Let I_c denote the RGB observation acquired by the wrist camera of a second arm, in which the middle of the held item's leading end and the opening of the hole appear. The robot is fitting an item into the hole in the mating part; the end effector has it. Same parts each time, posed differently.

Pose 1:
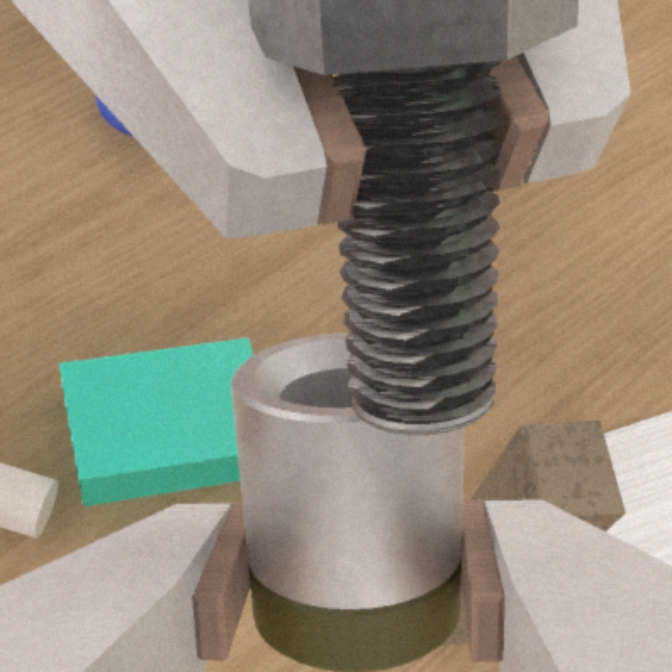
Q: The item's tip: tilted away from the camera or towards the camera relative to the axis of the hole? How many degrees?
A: Away, 4.3°

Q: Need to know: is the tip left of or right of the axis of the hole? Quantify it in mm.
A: Right, 5 mm

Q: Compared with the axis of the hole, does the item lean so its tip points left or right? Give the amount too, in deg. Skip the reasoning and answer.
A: Right, 1.6°

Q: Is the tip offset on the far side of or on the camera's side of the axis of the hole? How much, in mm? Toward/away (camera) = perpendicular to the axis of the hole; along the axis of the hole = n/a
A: Camera's side, 14 mm
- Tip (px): (422, 402)

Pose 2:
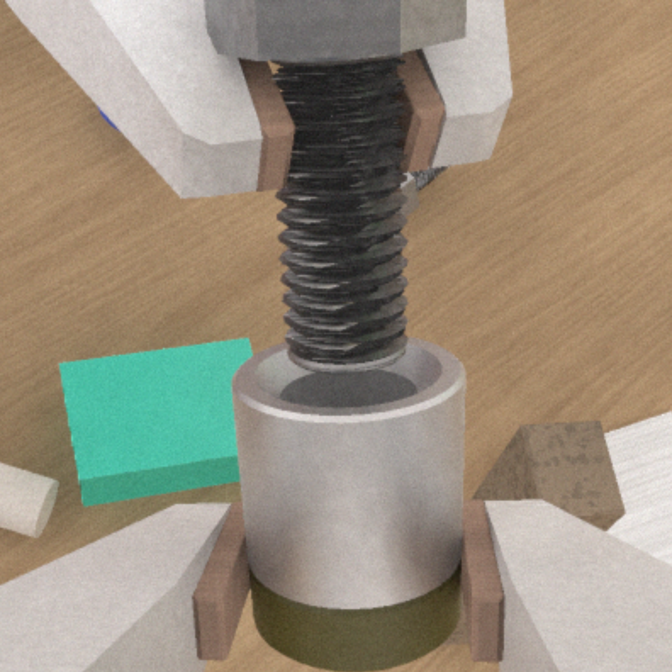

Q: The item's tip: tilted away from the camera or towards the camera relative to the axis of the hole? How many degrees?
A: 0.0°

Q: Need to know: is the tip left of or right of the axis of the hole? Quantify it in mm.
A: 0 mm

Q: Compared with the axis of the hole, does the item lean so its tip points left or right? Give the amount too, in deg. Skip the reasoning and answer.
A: 0.0°

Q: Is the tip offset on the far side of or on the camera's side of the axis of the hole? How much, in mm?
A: 0 mm
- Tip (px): (346, 353)

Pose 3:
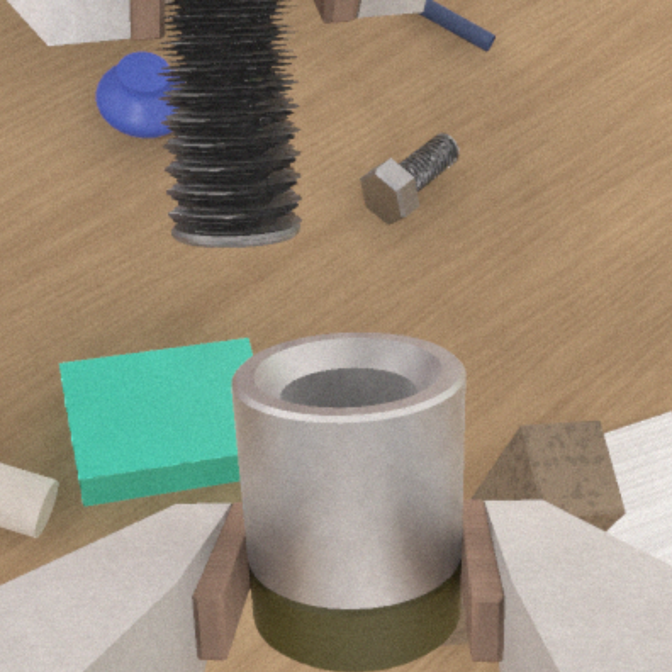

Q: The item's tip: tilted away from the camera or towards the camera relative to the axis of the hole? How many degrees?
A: Towards, 2.7°

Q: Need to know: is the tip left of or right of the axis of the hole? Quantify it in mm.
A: Left, 8 mm

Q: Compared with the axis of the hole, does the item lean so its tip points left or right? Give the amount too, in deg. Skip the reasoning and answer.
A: Left, 1.8°

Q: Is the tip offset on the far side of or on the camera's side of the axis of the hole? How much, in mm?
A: Camera's side, 2 mm
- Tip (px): (236, 234)

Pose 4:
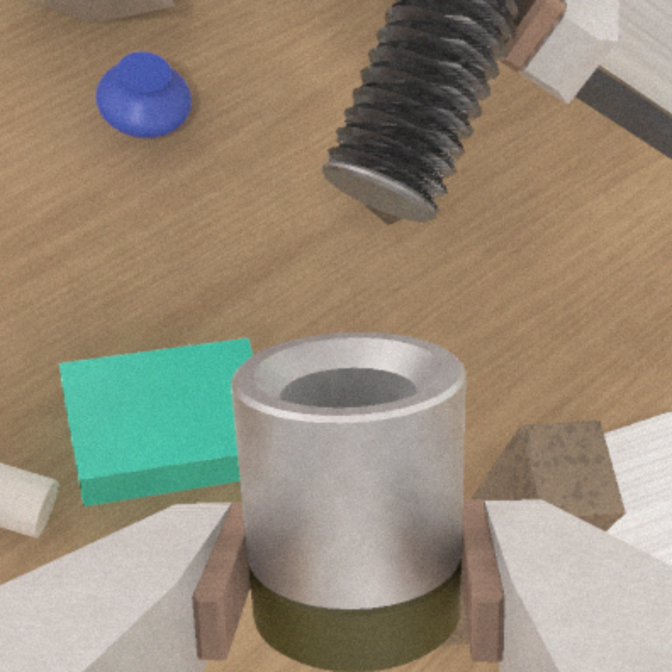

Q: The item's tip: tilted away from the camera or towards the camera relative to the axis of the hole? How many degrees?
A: Towards, 24.3°

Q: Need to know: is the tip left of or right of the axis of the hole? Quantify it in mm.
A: Right, 3 mm

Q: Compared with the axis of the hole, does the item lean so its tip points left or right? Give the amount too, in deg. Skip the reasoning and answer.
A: Left, 25.2°

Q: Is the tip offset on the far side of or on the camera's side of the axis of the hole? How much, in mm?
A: Far side, 4 mm
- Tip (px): (376, 197)

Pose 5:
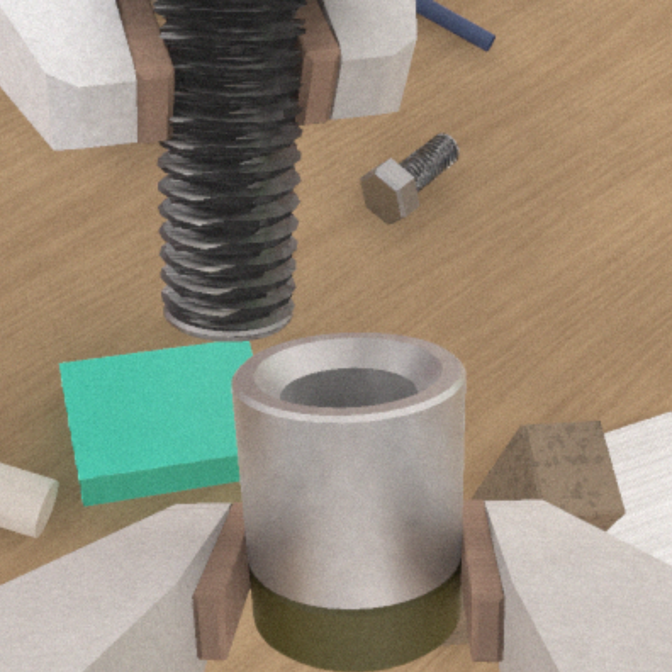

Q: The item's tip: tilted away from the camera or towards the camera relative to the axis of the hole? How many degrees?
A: Away, 5.6°

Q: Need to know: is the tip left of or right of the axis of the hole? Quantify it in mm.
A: Left, 9 mm

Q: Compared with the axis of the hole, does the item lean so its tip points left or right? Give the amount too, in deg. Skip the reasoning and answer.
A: Left, 5.7°

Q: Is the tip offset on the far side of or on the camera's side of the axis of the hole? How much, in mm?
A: Camera's side, 4 mm
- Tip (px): (228, 315)

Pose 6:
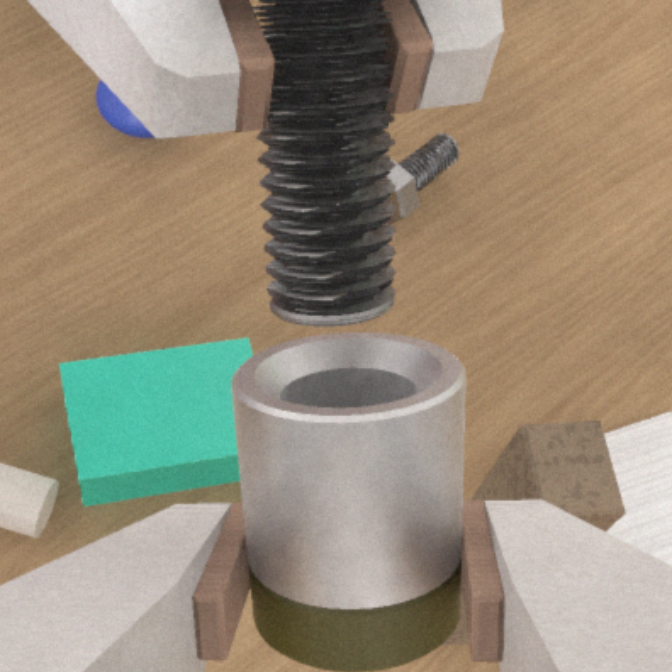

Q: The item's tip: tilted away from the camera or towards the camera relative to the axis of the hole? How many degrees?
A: Away, 0.4°

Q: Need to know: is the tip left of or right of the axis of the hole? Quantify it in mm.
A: Left, 1 mm

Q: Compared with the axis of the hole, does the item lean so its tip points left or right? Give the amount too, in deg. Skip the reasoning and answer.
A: Left, 0.4°

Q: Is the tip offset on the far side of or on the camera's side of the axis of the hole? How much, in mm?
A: Camera's side, 2 mm
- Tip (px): (331, 306)

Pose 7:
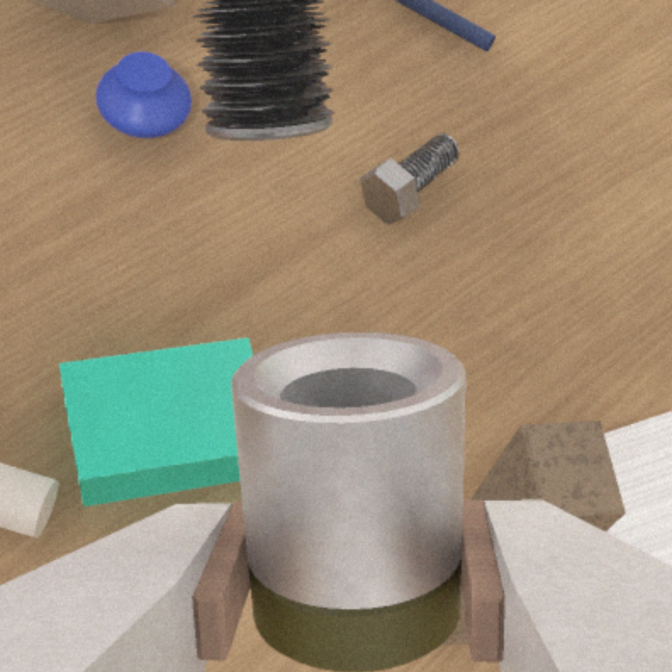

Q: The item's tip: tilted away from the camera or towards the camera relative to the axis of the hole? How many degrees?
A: 0.0°

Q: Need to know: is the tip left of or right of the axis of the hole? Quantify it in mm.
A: Left, 5 mm

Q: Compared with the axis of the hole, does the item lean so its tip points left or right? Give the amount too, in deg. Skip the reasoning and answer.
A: 0.0°

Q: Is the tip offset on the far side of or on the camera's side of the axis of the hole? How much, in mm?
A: Far side, 3 mm
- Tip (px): (269, 129)
